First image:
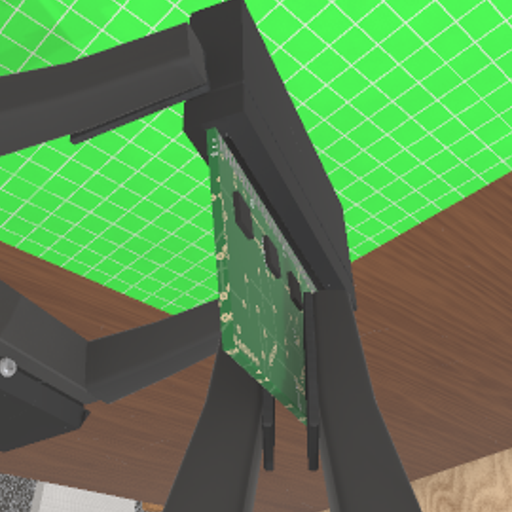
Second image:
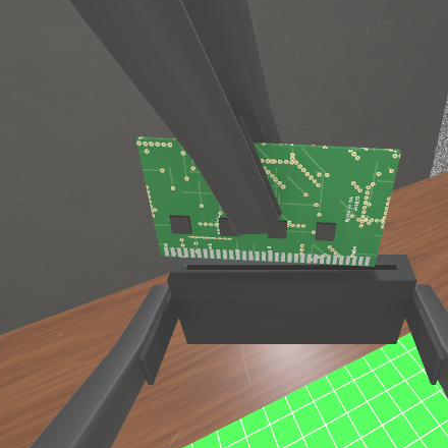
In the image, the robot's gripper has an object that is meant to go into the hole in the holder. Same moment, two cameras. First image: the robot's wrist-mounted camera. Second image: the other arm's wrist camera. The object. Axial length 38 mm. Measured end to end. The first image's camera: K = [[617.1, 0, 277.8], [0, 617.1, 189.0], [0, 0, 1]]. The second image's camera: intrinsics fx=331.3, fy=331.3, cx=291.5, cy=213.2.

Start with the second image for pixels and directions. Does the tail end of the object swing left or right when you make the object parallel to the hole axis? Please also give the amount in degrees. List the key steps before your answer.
Leading end at (268, 260)
30 mm back along its center line: (268, 173)
If it were straight, that would be at (263, 176)
The difference has a component of 5.2 px right
At about 3.81 px/mm, that's 5.2 / 3.81 = 1.4 mm
Its tail end leans asin(1.4 / 30) = 3° that way, so its leading end points left
Answer: Left, 3 degrees

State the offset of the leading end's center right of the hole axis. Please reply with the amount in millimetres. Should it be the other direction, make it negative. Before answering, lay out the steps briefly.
Leading end at (268, 260), hole at (291, 267)
Gap along the axis ≈ 3.0 mm
Pushed straight in, it lands at (268, 267)
Its miss has a component of 23.3 px left
Scale that way ≈ 3.13 px/mm
Offset = 23.3 / 3.13 = 7.4 mm
Answer: -7.4

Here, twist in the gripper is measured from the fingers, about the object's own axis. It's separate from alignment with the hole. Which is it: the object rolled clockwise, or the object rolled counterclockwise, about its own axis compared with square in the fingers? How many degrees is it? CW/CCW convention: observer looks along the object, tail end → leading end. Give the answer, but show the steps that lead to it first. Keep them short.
Across its leading end, its midline runs from (166, 255) to (370, 265)
Square in the fingers, that would run from (180, 237) to (370, 287)
So it's rolled about 18° counterclockwise
Answer: Counterclockwise, 18 degrees

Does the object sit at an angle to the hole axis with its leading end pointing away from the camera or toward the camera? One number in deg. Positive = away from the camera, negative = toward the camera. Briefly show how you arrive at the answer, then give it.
If it were straight, the object would be seen about 46° from end-on
It's seen about 50° from end-on
Its tail end leans 50 - 46 = 4° away from the camera, so its leading end points toward the camera
Answer: -4

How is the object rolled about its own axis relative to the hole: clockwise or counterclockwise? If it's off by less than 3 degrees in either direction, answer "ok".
ok

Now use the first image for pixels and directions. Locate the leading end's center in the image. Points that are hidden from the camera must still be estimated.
(276, 231)

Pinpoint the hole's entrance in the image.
(287, 238)

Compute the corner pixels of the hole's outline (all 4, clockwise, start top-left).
(221, 143), (231, 140), (333, 304), (326, 305)

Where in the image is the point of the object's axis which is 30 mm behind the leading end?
(297, 373)

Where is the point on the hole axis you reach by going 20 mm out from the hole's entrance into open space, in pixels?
(293, 322)

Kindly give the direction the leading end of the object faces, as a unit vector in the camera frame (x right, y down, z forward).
[-0.13, -0.78, 0.61]

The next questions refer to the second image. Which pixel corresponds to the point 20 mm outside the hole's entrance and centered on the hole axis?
(291, 216)

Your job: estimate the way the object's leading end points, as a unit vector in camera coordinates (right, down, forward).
[-0.04, 0.84, 0.53]

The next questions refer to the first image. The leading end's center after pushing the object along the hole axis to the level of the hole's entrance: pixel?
(275, 219)

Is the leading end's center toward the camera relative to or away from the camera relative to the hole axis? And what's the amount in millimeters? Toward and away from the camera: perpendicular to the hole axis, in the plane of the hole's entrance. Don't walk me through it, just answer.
Toward, 7.1 mm

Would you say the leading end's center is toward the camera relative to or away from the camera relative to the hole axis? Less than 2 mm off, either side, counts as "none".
Toward
